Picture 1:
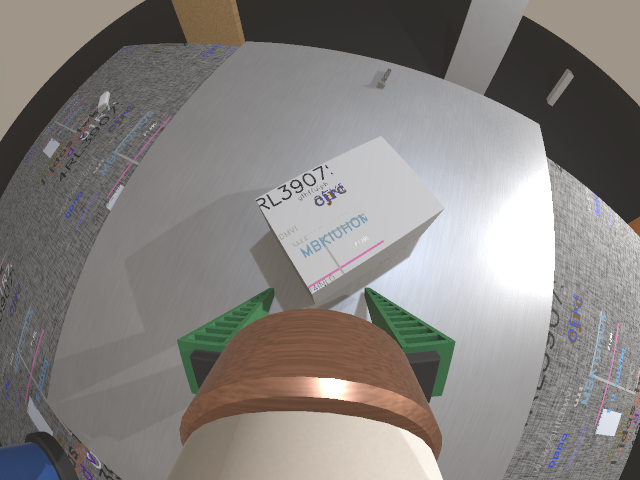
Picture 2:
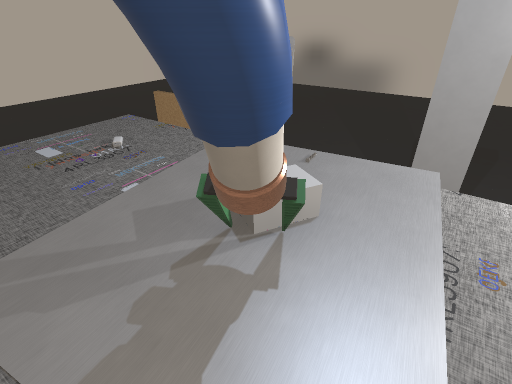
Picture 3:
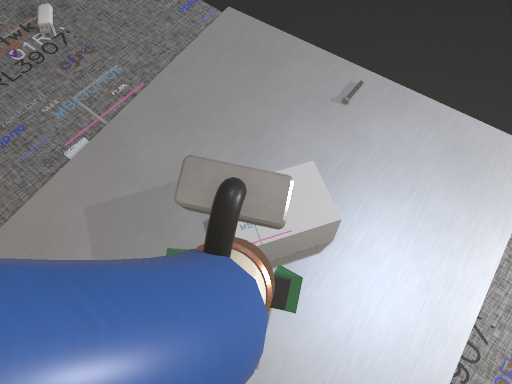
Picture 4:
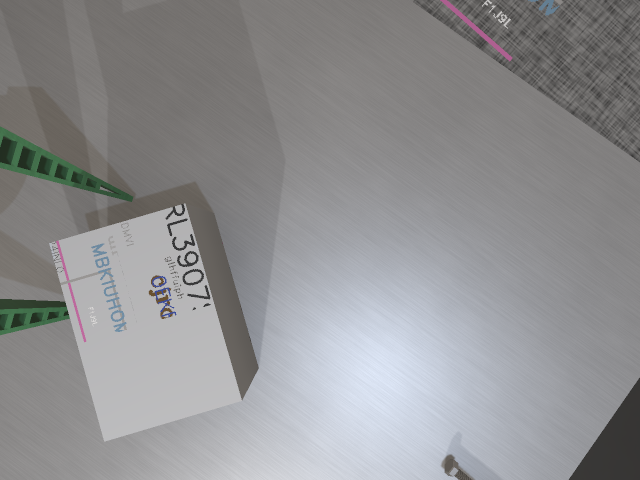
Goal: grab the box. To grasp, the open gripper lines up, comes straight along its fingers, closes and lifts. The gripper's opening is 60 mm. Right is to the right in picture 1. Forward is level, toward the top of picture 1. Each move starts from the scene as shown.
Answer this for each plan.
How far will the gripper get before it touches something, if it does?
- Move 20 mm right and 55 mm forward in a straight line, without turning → About 15 mm
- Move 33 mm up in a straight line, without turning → All the way
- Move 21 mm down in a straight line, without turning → About 4 mm
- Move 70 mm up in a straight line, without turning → All the way
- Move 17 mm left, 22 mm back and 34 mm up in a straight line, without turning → All the way
